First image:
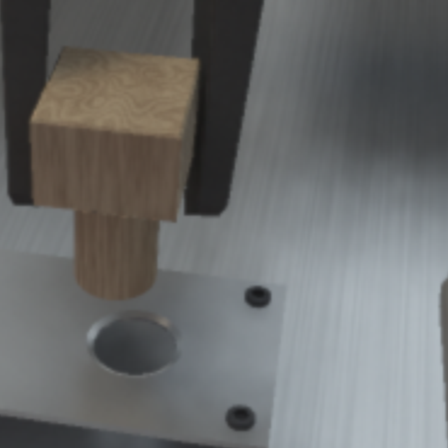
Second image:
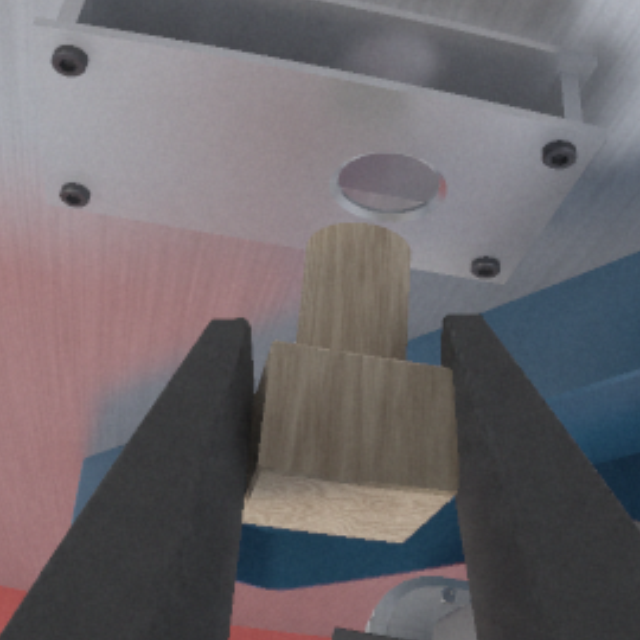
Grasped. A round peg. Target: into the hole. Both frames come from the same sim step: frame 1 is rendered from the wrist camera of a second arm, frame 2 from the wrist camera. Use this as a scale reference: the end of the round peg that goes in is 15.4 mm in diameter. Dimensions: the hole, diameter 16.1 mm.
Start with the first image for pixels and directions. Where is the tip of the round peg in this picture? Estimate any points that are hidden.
[115, 272]
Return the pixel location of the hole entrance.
[134, 342]
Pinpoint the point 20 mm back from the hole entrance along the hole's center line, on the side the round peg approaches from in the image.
[137, 262]
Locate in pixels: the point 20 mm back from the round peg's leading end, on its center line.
[117, 184]
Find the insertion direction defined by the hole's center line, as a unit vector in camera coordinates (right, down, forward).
[-0.01, 0.73, 0.68]
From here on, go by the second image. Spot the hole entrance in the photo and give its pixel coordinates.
[388, 188]
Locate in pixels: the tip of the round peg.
[358, 252]
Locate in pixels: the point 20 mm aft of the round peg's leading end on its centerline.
[349, 375]
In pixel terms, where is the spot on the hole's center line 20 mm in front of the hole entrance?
[381, 298]
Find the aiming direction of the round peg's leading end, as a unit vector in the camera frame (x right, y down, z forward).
[0.07, -0.85, 0.53]
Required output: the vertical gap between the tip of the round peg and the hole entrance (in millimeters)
14.5
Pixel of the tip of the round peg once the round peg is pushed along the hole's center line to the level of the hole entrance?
[364, 173]
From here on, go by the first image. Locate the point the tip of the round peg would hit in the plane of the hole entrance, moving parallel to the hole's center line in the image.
[114, 329]
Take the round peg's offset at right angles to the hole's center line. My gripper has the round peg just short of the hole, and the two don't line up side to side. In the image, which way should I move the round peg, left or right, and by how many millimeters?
Right, 4.0 mm
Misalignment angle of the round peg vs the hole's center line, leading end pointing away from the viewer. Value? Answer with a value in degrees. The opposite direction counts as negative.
0
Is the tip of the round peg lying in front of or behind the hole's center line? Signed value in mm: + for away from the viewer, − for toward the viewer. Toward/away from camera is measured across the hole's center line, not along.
3.4
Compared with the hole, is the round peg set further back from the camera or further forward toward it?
Further back
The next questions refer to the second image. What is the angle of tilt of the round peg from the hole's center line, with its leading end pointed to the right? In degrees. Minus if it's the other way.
0
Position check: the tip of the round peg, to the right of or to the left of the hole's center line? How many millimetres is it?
3.8 mm left
